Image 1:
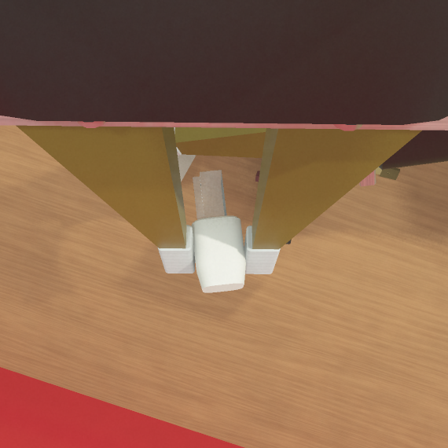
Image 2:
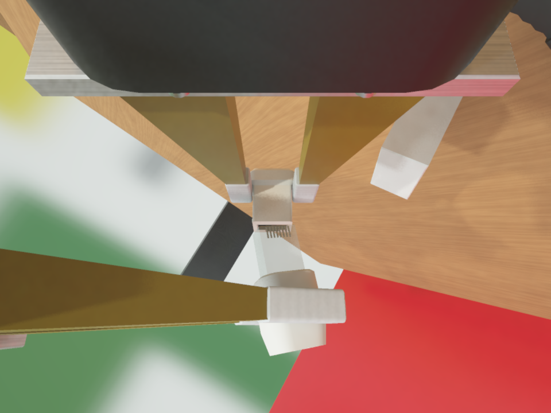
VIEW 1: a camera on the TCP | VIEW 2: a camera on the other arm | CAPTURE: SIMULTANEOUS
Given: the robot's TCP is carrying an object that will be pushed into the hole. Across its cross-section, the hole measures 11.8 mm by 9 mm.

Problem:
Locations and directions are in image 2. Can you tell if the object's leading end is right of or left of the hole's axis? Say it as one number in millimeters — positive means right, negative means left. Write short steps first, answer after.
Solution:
Tip at (273, 229), hole at (272, 227)
Gap along the axis ≈ 12.3 mm
Pushed straight in, it lands at (273, 192)
Its miss has a component of 1.0 px right
Scale that way ≈ 2.69 px/mm
Offset = 1.0 / 2.69 = 0.4 mm
So: +0.4

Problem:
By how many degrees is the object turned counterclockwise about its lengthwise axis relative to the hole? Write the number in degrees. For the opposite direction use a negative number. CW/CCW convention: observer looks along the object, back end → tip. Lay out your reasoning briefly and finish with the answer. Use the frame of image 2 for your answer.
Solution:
Across its tip, its midline runs from (255, 230) to (290, 228)
Matched to the hole, that would run from (254, 232) to (291, 225)
So it's rolled about 19° clockwise
So: -19

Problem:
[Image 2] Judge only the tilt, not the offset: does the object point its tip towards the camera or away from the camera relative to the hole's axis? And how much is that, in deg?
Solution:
away, 4°

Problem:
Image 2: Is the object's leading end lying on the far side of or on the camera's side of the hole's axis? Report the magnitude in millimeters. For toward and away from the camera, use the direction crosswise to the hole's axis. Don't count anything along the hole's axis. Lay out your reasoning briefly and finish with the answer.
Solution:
Image 2: tip at (273, 229), hole at (272, 227)
Image 1: tip at (210, 177), hole at (106, 163)
Let g be the gap along the axis, d the offset away from image 2's camera, and s the offset to the right in image 2
s ≈ 0.4 mm
In image 2 it looks 0.6 mm out along the axis: 0.96 g + 0.29 d = 0.6
In image 1 it looks 31.4 mm across the axis (right is positive): -0.82 d + 0.57 s = 31.4
Solving: g = 12.1 mm, d = -38.0 mm
So: camera's side, 38.0 mm

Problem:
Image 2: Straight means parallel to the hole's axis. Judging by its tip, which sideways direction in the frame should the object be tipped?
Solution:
Right
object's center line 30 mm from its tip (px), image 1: (221, 272)
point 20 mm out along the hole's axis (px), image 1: (101, 216)
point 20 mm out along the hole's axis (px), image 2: (272, 274)
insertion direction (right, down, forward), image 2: [0.00, -0.94, 0.34]
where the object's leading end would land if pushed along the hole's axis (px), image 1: (210, 143)

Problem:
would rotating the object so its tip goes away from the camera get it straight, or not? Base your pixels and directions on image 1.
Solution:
yes

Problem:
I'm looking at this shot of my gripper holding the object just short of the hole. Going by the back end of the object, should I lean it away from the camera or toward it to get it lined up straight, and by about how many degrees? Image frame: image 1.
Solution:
Toward the camera, 8°
